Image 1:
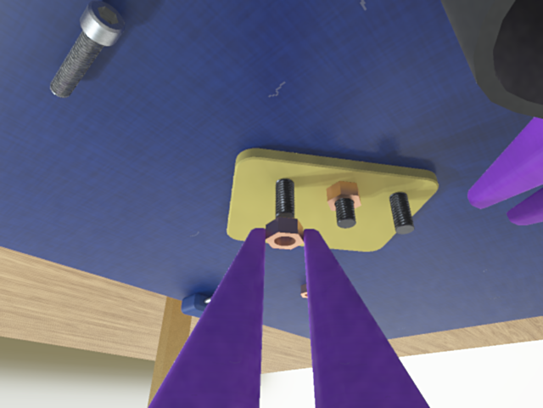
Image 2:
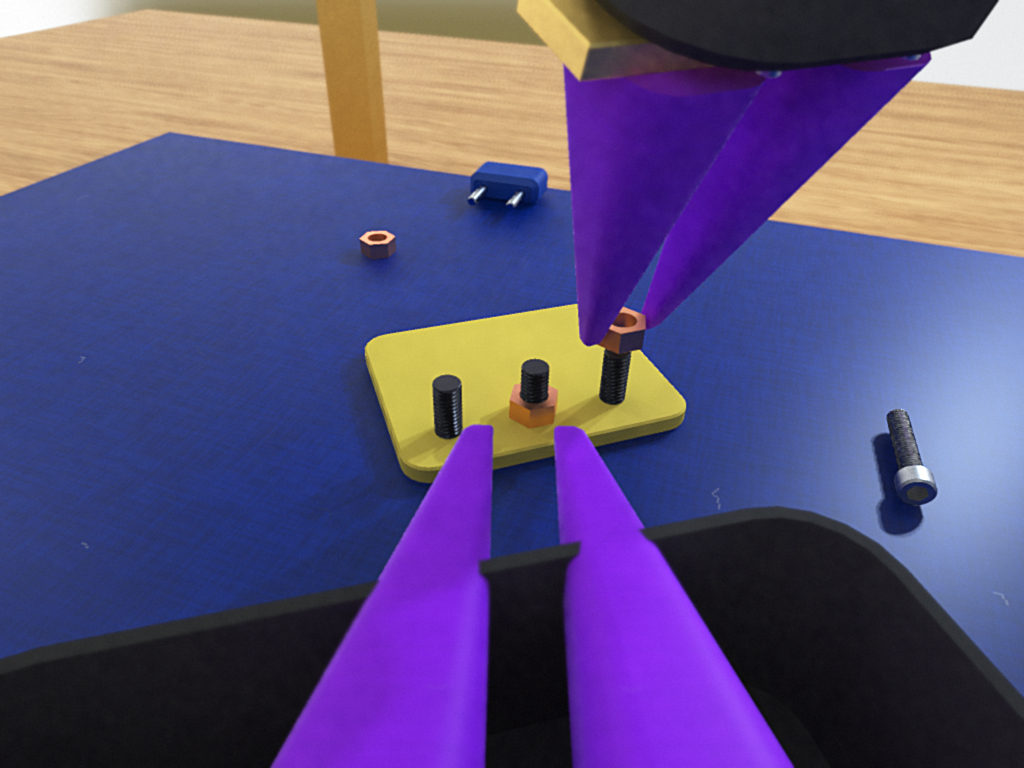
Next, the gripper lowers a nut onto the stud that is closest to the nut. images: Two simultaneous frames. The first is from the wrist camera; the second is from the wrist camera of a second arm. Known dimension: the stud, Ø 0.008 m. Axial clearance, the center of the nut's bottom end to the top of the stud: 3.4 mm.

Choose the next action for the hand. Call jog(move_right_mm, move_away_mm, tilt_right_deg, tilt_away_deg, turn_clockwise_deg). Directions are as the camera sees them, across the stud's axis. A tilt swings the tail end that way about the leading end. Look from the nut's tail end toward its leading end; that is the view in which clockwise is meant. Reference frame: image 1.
jog(0.1, 0.0, 0, 0, 0)
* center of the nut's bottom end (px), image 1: (284, 225)
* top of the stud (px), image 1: (285, 217)
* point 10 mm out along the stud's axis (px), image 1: (285, 240)
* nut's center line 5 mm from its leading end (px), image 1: (284, 237)
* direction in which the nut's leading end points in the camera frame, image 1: [0.00, -0.85, 0.53]
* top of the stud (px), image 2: (617, 350)
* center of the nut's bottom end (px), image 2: (619, 340)
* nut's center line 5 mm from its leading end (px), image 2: (621, 325)
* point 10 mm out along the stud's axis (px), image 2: (621, 320)
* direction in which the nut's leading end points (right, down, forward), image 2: [-0.02, 0.81, 0.59]
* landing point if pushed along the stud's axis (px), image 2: (618, 350)
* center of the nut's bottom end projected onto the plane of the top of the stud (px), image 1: (284, 217)
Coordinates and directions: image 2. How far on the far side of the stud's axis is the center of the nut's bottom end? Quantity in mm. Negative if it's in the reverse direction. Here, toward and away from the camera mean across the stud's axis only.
+0.1
